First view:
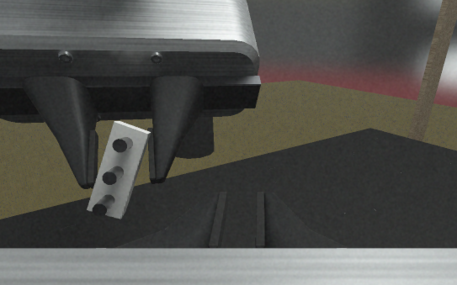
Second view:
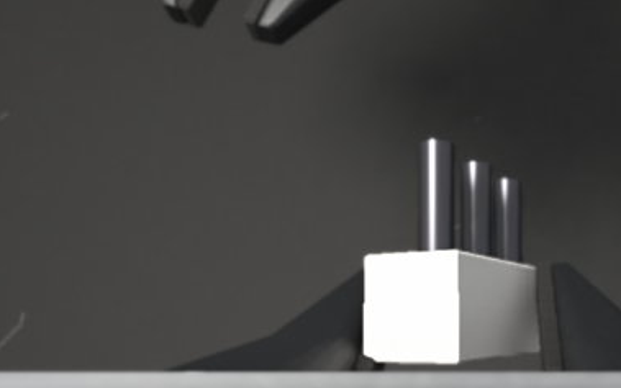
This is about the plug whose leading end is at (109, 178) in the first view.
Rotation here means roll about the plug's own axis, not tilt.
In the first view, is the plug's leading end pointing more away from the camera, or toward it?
Toward

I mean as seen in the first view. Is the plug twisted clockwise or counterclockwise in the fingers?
Clockwise

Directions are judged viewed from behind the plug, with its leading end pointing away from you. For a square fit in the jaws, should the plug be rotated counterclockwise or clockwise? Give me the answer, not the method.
Clockwise
